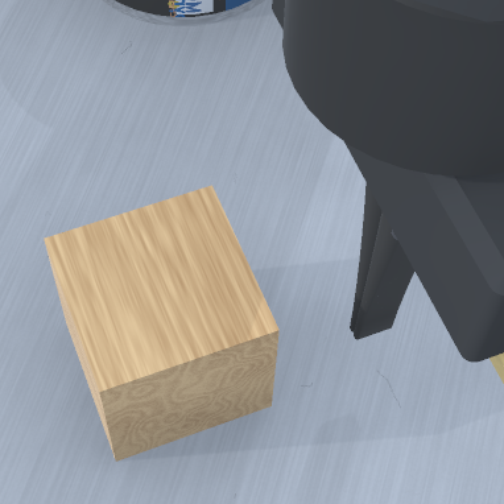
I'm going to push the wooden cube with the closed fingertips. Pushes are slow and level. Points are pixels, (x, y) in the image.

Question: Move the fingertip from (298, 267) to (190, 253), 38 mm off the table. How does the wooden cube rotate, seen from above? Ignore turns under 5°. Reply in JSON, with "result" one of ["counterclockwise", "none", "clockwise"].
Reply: {"result": "counterclockwise"}
